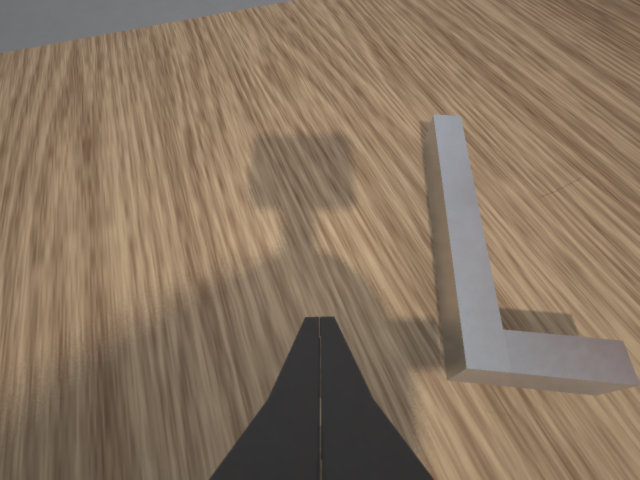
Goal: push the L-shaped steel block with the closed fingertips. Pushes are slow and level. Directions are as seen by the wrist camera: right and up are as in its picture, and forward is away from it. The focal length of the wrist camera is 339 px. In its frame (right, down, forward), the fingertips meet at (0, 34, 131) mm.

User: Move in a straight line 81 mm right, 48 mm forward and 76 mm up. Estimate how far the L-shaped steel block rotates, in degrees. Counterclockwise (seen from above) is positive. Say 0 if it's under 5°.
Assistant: -18

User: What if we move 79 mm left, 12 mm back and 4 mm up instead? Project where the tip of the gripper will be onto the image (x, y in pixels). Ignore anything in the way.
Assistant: (96, 326)
